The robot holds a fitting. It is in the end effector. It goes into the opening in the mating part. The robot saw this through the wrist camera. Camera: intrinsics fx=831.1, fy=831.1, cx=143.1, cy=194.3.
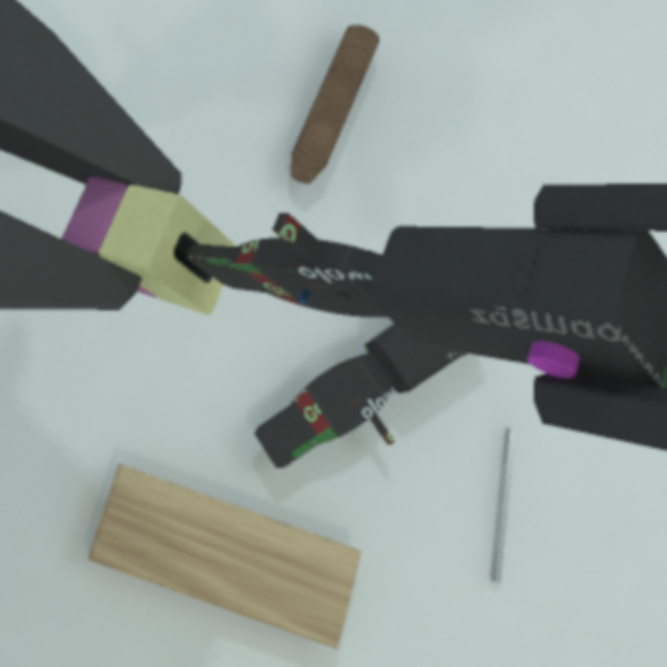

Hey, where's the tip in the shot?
x=207, y=265
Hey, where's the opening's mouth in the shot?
x=196, y=258
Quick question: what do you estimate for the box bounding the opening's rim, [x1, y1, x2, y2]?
[172, 231, 218, 283]
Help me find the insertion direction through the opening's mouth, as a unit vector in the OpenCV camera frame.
[-0.78, -0.18, 0.60]
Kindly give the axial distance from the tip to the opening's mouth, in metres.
0.0019 m
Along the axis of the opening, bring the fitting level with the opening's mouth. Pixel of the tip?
x=199, y=263
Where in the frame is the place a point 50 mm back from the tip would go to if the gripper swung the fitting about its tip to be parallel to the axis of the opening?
x=466, y=338
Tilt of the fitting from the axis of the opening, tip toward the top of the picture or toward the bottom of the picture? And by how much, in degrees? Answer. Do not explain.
down, 7 deg
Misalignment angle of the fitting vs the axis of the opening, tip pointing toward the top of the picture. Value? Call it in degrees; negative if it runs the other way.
-7
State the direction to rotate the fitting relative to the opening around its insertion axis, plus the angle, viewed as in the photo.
counterclockwise, 5°
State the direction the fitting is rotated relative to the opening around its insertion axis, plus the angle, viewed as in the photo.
clockwise, 5°
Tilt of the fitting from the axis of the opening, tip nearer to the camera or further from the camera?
further
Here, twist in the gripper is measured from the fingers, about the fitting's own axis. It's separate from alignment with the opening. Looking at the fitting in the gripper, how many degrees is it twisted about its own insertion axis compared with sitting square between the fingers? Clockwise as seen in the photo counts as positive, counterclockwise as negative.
32°
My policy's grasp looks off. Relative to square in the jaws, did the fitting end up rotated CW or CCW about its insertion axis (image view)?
CW
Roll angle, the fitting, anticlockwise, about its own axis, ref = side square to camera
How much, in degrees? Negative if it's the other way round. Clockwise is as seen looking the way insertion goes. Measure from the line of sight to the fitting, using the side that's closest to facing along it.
-25
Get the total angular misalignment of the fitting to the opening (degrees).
17 deg
